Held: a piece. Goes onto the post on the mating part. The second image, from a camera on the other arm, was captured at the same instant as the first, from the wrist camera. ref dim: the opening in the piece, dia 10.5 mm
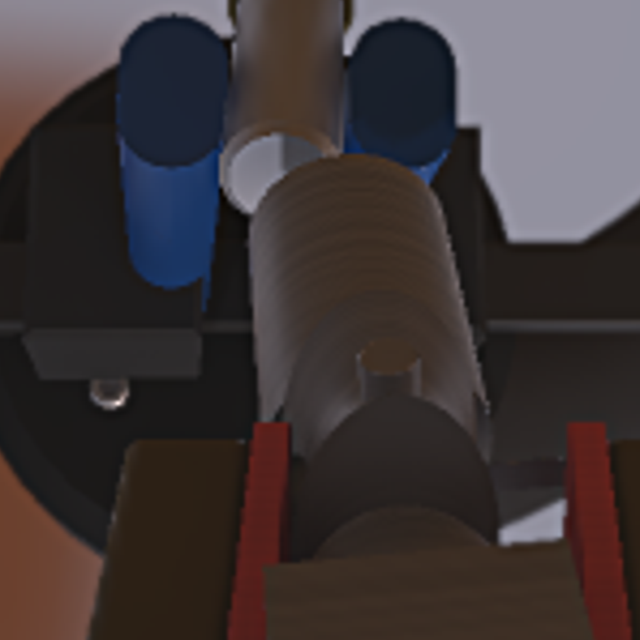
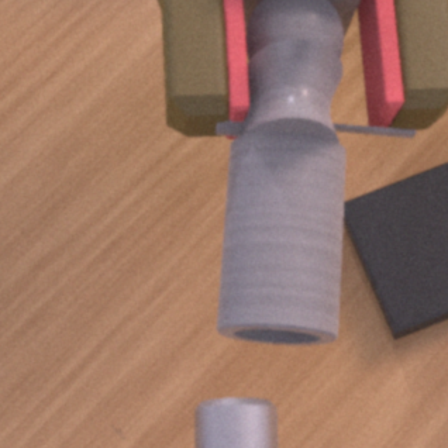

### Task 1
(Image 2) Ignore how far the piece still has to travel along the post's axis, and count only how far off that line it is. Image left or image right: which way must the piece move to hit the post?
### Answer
Image left
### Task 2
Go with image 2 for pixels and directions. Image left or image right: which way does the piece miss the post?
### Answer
Image right
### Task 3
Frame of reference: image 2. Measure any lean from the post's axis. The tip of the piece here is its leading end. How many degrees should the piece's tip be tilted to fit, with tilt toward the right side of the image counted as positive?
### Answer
5°
